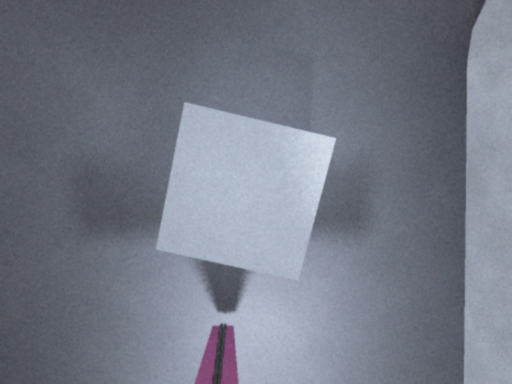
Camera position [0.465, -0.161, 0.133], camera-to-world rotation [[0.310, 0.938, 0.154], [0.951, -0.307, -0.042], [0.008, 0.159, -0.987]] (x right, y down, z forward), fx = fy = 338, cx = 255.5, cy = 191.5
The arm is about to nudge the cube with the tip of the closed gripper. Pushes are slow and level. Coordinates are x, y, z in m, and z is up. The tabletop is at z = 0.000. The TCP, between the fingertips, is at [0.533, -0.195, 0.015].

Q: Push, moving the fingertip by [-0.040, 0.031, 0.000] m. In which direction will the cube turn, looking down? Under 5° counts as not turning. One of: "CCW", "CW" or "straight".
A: CCW

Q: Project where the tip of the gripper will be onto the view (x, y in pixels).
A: [270, 213]

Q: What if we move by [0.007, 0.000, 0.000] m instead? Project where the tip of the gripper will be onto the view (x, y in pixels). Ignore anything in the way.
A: [229, 353]

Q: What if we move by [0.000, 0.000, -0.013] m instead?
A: [226, 319]

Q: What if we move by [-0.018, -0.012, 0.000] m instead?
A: [178, 305]

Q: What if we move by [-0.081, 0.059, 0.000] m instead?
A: [311, 77]
